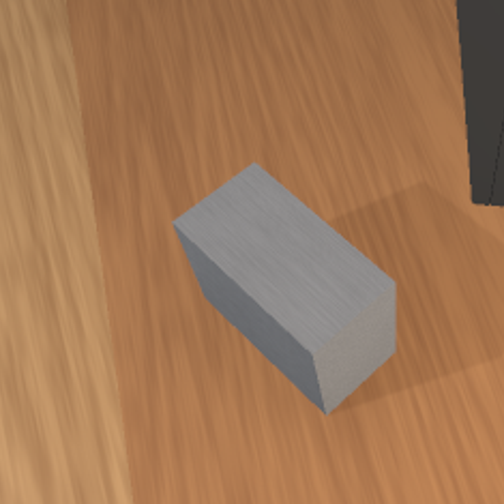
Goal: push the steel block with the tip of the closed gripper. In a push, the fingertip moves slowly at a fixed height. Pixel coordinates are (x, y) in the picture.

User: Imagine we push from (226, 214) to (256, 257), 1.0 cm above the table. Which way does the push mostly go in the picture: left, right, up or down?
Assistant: down

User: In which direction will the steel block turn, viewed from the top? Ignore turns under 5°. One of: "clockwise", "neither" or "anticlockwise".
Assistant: neither
